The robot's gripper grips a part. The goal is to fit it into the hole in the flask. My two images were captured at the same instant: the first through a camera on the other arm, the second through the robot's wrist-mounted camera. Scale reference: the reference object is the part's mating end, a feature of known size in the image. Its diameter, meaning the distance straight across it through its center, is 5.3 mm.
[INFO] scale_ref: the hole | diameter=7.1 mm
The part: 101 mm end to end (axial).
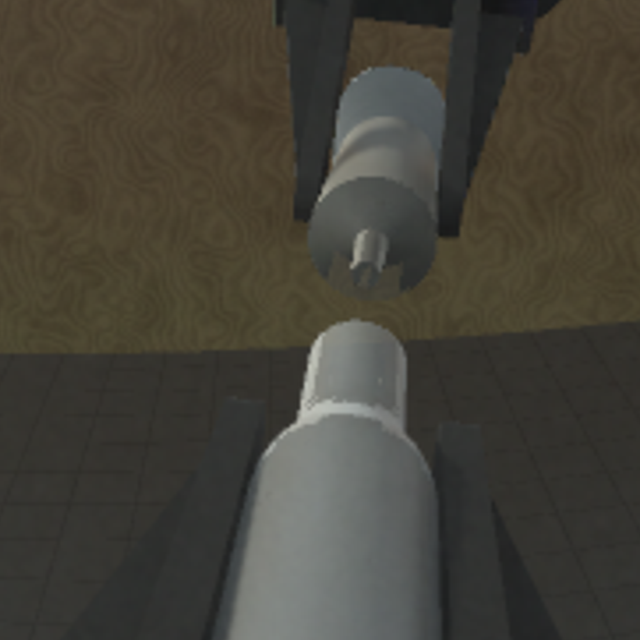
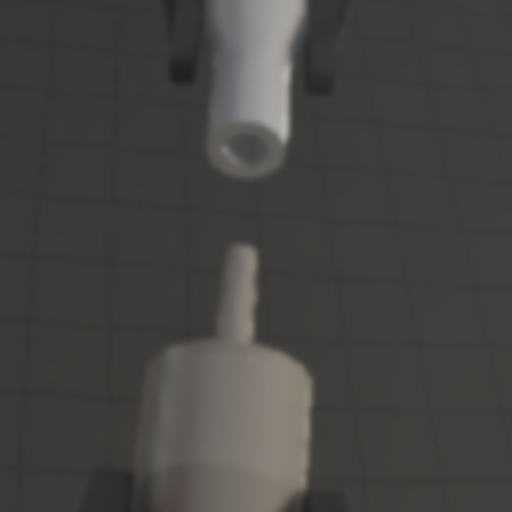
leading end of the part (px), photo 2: (241, 253)
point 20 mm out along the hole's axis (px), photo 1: (364, 302)
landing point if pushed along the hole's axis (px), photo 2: (249, 138)
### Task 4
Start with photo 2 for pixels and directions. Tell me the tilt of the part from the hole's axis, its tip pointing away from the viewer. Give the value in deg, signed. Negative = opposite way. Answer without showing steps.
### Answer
-6
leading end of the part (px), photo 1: (365, 274)
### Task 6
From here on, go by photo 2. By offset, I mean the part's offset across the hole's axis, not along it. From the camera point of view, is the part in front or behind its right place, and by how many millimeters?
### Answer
In front, 2.7 mm
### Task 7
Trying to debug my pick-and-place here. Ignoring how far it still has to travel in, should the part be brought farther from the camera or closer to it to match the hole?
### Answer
Farther
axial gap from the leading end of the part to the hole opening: 23.9 mm
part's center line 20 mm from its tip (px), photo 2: (229, 377)
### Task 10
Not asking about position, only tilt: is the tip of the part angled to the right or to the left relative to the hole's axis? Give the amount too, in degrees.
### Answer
1° right
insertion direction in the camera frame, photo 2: [0.05, -0.66, 0.75]
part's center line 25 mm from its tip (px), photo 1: (373, 233)
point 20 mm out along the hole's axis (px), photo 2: (239, 244)
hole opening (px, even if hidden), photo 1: (357, 364)
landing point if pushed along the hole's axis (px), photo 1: (357, 345)
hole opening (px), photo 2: (246, 150)
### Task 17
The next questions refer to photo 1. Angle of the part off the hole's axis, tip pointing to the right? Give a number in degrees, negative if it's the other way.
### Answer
-1
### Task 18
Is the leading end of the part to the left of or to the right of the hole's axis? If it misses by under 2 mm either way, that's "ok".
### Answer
ok
